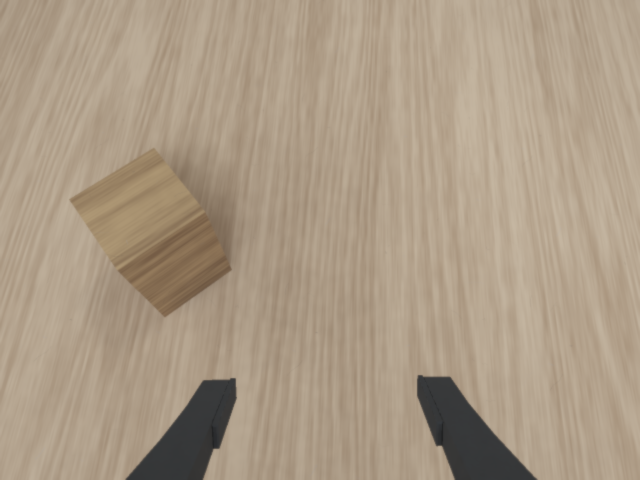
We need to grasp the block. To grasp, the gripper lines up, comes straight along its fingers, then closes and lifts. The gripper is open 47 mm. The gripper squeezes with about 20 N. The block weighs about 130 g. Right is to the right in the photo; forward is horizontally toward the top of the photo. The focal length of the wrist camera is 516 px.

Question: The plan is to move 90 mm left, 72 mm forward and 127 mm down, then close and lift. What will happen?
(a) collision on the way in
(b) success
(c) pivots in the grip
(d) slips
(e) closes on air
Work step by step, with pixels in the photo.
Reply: Open fingertips: [118, 289] and [204, 288]
Their height above the table: 53 mm
Way in: clear.
The fingers overlap it by 3 mm from their tips.
They meet a corner or a slope.
That's too steep for friction to hold.
Answer: d

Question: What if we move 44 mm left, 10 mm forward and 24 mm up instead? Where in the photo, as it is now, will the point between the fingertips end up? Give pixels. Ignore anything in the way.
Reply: [132, 324]
